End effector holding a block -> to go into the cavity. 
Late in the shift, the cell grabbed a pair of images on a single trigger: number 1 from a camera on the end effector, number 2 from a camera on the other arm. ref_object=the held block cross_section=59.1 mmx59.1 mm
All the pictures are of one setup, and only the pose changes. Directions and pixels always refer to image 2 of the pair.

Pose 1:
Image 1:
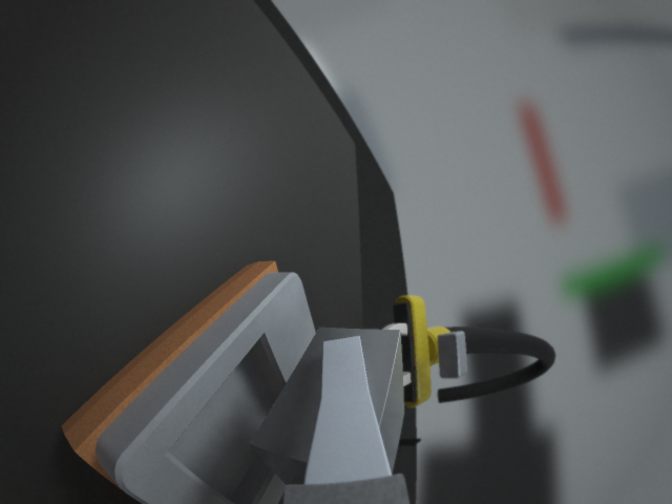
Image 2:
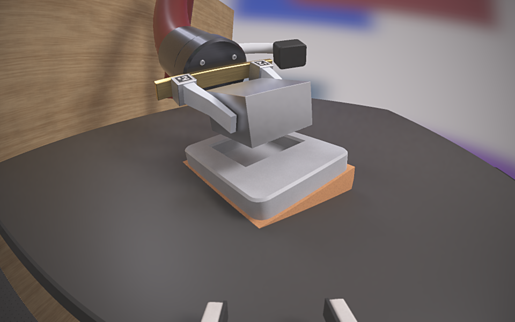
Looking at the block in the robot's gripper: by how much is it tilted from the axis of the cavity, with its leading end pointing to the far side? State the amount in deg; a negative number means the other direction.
0

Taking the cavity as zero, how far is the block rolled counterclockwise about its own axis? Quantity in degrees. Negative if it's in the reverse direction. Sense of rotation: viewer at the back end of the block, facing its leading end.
0

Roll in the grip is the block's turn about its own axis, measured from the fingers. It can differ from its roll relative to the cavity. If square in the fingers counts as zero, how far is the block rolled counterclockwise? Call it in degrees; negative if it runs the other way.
0

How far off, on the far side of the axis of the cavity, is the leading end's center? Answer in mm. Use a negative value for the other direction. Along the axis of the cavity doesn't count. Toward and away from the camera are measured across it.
-14.3

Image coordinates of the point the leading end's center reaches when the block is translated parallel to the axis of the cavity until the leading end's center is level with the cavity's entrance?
[262, 148]

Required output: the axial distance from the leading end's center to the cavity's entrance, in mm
18.8 mm

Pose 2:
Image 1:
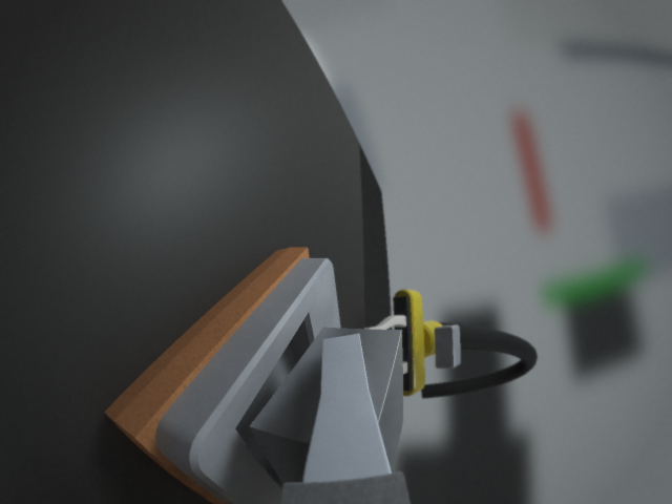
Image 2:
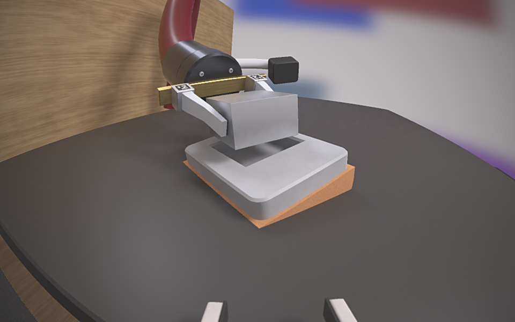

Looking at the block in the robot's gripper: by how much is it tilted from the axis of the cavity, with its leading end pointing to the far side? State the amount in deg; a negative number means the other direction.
-4

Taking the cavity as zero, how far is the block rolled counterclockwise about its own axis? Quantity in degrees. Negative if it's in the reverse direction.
-7

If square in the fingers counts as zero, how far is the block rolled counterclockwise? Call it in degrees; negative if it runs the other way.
-7

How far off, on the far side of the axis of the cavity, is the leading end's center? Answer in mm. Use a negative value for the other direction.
3.1

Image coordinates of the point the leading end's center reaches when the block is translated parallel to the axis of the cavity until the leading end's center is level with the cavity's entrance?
[252, 141]

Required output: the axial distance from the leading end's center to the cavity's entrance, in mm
7.6 mm

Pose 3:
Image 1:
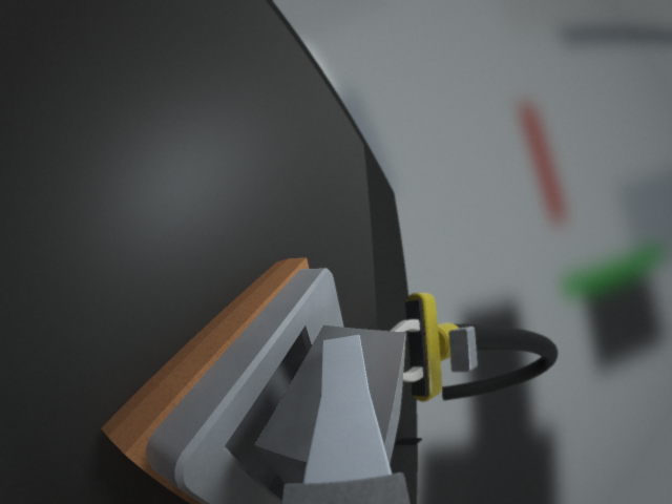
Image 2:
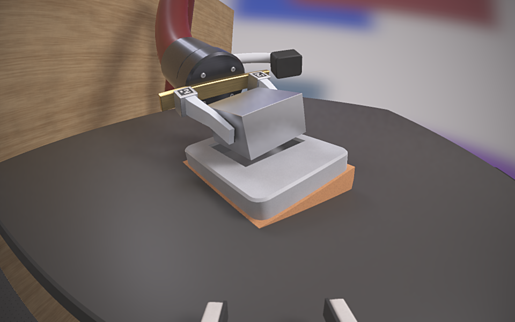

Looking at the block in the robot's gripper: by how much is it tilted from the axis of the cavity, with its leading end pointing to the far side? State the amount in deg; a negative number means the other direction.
3

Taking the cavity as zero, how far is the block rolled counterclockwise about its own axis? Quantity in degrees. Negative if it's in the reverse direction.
0

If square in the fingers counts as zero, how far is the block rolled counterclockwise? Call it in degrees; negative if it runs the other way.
0

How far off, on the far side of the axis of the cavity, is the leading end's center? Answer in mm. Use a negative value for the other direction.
-1.0

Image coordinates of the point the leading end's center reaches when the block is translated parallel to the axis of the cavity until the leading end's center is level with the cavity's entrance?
[259, 142]

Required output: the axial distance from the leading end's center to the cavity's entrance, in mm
6.1 mm
